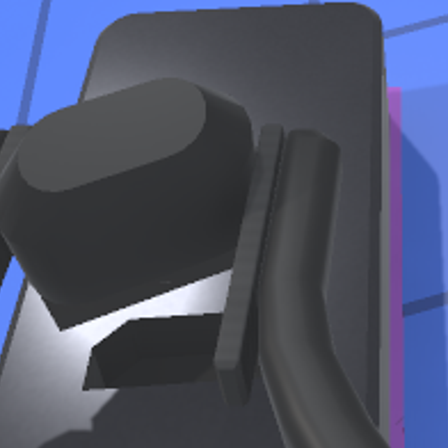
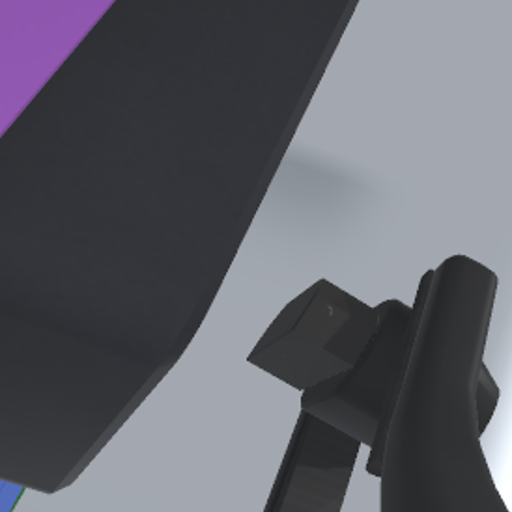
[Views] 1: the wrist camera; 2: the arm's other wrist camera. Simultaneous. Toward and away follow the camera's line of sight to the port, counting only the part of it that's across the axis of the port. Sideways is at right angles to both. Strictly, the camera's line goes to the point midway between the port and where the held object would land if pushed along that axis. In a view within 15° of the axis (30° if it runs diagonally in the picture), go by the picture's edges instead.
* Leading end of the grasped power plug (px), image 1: [163, 261]
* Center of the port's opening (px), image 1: [194, 347]
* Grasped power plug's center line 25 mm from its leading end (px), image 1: [118, 143]
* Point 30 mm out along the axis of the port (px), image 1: [152, 179]
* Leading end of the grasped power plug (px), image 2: [285, 317]
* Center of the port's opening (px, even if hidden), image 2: [176, 317]
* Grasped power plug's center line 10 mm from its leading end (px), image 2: [354, 358]
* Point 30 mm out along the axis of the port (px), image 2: [402, 405]
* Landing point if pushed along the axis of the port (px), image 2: [197, 281]
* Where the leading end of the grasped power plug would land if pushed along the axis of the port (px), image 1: [178, 319]

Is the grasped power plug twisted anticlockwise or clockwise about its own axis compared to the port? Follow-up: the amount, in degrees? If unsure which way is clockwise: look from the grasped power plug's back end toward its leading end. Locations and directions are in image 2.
Anticlockwise, 18°

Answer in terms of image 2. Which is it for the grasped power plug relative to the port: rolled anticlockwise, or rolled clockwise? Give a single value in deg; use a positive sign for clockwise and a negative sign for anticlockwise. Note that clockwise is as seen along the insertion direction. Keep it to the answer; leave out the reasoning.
-18

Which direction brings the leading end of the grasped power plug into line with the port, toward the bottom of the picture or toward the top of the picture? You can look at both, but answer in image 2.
Down

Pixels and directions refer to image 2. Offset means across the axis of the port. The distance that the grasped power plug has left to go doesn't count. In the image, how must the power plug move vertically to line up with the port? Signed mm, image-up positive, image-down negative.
-4 mm

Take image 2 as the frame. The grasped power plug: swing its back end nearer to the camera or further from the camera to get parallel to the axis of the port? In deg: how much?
Further, 4°

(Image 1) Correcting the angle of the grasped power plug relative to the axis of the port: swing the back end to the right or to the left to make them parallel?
Right

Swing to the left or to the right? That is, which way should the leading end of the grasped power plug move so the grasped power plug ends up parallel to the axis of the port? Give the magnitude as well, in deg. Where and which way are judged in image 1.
Left, 3°
